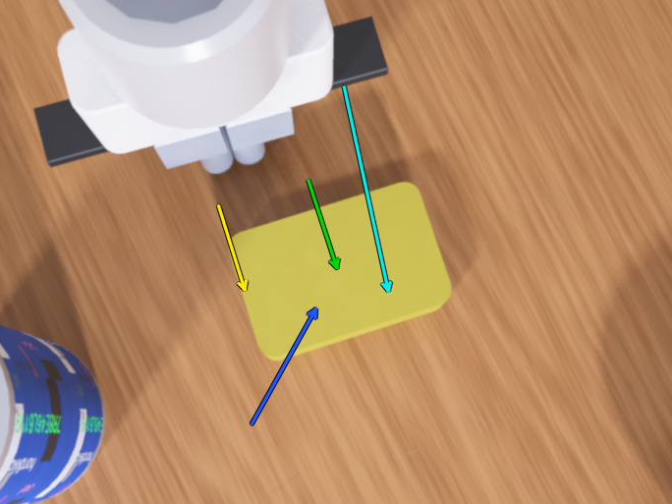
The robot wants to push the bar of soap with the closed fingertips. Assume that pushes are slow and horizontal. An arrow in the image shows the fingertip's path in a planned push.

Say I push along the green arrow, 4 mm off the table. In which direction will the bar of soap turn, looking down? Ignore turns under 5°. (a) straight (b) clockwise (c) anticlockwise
a
